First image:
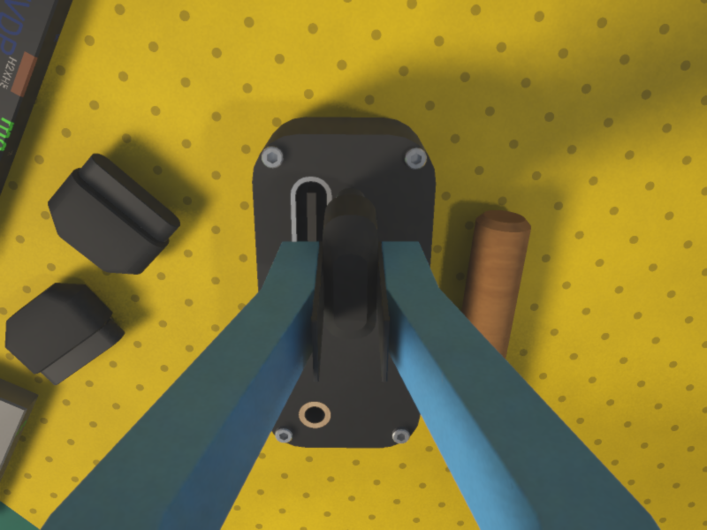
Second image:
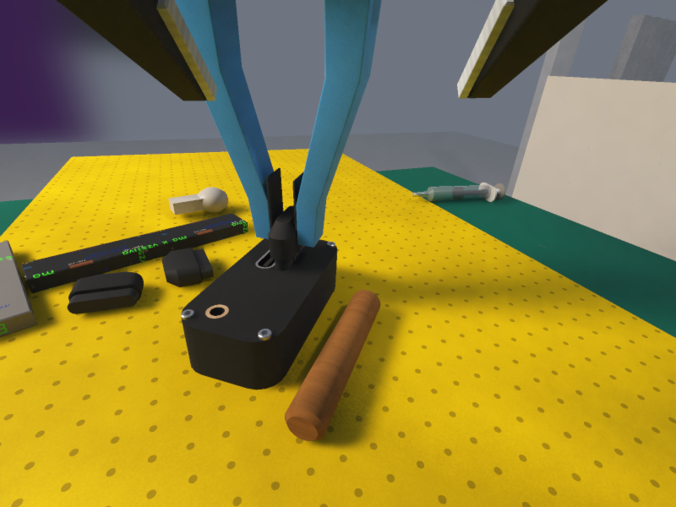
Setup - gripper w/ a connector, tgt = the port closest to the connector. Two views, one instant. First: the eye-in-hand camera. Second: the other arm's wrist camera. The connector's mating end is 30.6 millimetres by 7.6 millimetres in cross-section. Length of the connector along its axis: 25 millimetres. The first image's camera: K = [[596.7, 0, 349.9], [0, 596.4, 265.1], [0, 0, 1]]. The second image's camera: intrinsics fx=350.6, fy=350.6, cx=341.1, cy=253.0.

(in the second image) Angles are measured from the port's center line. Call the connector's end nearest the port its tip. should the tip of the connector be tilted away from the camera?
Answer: no
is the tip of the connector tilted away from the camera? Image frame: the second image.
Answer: yes
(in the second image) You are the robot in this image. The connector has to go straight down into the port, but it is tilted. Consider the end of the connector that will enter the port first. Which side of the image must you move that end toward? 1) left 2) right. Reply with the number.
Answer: 1
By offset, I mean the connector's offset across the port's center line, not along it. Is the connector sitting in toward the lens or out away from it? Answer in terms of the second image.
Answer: in
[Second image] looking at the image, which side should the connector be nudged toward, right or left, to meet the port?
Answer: left
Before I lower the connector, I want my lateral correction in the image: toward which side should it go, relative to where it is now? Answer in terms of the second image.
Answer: The left.
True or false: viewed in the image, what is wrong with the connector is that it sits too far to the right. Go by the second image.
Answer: True
